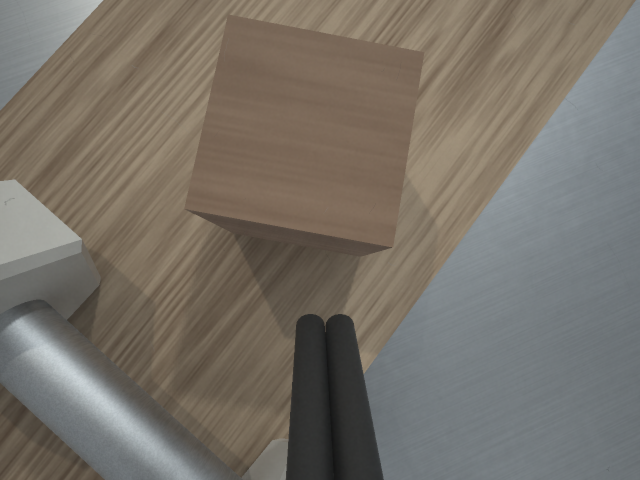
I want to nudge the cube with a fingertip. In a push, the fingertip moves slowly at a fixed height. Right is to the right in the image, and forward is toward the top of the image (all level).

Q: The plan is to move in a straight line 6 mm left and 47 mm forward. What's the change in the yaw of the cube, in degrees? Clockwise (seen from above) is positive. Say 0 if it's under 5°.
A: 0
